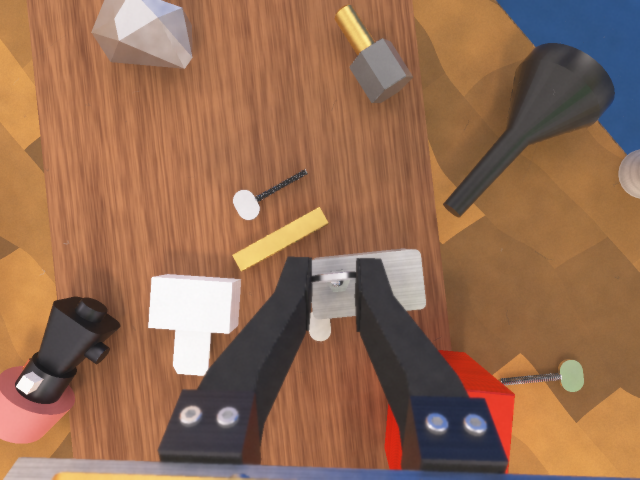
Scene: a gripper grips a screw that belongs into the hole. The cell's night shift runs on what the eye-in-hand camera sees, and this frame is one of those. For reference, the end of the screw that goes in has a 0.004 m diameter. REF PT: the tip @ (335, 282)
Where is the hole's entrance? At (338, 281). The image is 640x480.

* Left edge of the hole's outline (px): (333, 281)
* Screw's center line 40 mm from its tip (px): (333, 276)
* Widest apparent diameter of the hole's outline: 10 px
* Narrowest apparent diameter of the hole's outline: 10 px
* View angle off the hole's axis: 5°
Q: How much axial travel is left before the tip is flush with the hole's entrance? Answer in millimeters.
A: Can't tell exactly from nearly end-on: about 0 to 7 mm. A side view would settle it.
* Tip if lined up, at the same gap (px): (338, 281)
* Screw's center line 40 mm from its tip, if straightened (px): (336, 292)
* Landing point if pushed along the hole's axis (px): (335, 282)
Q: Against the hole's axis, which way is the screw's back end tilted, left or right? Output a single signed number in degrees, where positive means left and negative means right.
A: 1
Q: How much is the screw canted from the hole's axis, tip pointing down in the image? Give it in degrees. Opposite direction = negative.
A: 8
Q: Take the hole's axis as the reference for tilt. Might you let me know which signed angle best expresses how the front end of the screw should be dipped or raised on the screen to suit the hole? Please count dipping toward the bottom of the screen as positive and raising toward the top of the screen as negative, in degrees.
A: -8°
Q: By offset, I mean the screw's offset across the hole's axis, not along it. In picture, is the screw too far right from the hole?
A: No
